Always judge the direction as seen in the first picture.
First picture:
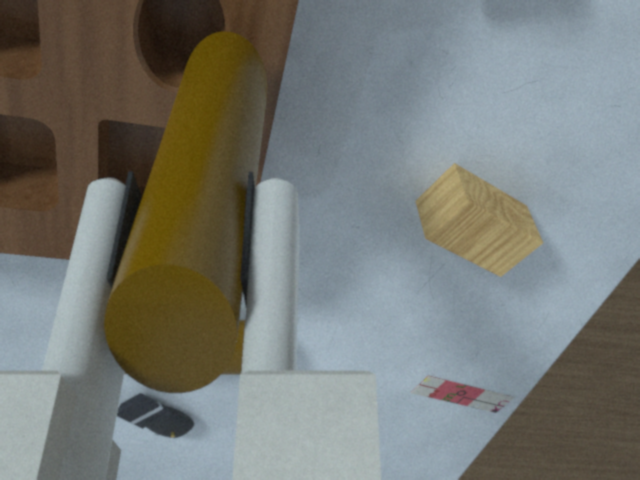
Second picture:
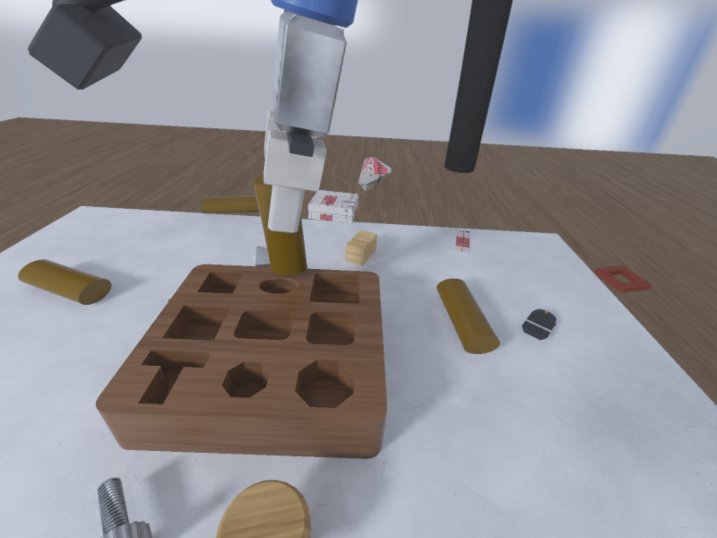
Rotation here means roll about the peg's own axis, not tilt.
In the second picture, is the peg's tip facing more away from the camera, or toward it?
Away
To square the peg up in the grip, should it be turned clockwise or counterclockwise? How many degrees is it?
Counterclockwise, 10°
